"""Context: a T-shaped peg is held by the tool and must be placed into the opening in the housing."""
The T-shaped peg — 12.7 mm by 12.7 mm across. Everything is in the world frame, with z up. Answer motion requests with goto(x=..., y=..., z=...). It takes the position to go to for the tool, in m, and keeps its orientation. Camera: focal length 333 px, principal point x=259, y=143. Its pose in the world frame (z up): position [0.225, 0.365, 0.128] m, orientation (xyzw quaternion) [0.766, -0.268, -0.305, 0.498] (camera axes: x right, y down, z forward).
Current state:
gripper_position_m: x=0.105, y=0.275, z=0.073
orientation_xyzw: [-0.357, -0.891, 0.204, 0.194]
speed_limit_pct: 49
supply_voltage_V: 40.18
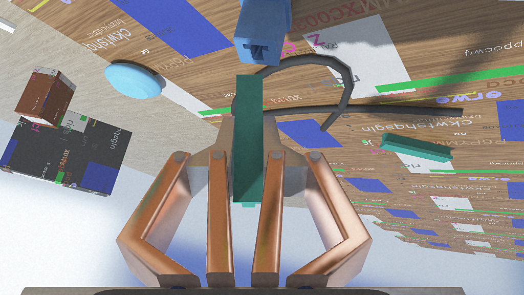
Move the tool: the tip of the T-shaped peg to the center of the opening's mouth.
goto(x=0.105, y=0.275, z=0.056)
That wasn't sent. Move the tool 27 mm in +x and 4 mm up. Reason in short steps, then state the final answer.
Now at x=0.105, y=0.275, z=0.073
Move by x=0.027, y=0.000, z=0.004
x: 0.105 + 0.027 = 0.132
y: 0.275 + 0.000 = 0.275
z: 0.073 + 0.004 = 0.077
Answer: goto(x=0.132, y=0.275, z=0.077)
